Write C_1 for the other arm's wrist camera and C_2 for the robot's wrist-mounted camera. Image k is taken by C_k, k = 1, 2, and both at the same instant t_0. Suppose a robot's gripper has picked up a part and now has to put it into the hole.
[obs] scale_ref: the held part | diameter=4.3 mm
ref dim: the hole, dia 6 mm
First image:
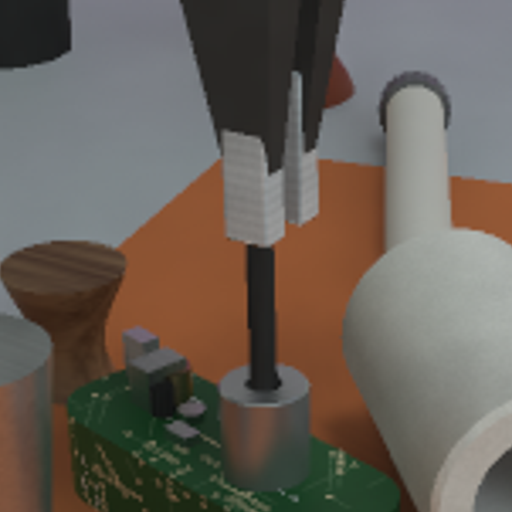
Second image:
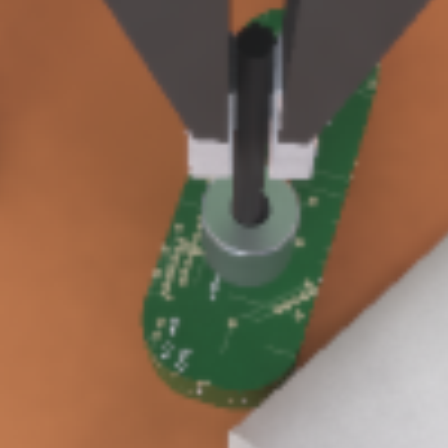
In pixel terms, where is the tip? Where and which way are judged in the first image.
(263,384)
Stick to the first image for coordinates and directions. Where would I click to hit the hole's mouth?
(263,383)
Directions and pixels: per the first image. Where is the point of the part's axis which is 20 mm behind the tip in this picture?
(260,269)
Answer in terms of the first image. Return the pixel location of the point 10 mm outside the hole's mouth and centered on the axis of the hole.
(261,327)
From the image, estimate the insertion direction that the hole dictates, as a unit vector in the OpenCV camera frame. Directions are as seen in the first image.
[0.00, 0.86, 0.51]
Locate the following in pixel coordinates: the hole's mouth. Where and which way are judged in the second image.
(250,208)
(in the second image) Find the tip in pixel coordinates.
(246,210)
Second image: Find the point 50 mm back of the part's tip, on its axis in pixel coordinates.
(256,47)
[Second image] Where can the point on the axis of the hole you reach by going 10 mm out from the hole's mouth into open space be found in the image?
(252,182)
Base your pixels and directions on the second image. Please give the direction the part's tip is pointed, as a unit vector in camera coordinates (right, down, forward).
[0.00, 0.32, 0.95]
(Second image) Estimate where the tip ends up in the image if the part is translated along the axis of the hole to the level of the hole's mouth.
(246,210)
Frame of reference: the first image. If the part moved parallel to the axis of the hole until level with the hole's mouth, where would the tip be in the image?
(263,385)
